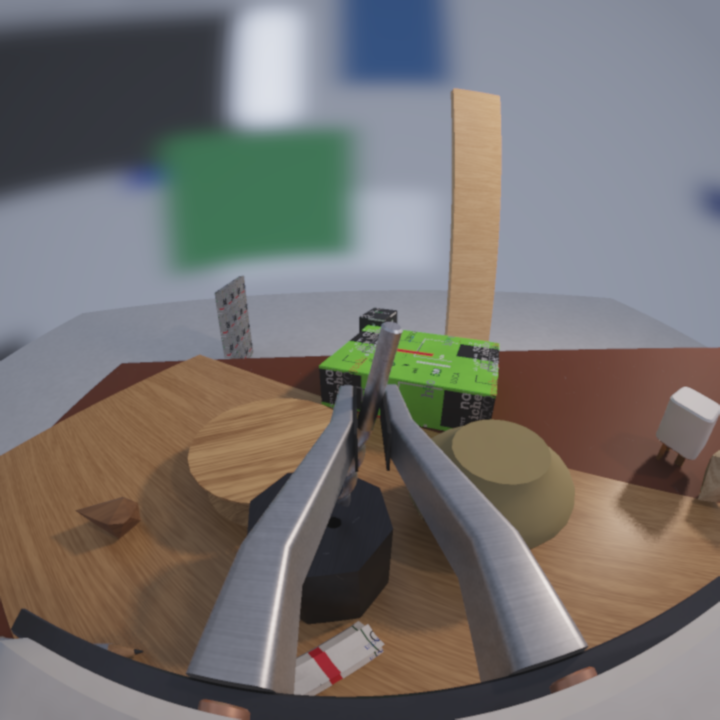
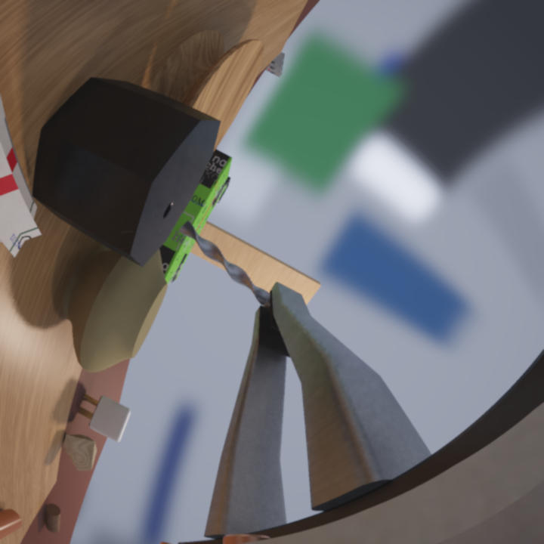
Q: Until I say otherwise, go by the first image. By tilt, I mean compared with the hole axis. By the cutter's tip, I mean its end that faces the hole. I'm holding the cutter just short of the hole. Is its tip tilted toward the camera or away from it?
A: Away from the camera.

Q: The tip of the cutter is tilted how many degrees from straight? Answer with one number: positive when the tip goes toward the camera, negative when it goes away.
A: -9.3°

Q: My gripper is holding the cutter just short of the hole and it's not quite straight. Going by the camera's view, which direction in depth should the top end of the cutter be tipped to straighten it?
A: Away from the camera

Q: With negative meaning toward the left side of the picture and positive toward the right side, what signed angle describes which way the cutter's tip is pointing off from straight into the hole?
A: -11.1°

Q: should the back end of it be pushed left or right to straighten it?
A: left

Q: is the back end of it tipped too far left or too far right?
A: right

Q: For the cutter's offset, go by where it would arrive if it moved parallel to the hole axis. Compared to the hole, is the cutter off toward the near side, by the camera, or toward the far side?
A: Toward the far side, 3.8 mm.

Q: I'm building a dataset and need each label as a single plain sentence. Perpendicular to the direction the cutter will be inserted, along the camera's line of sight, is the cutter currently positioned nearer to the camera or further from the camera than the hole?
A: It is positioned further from the camera.

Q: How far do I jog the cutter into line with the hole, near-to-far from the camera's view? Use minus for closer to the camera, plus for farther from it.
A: -3.8 mm

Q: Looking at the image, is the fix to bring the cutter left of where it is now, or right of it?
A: The fix is to bring it left.
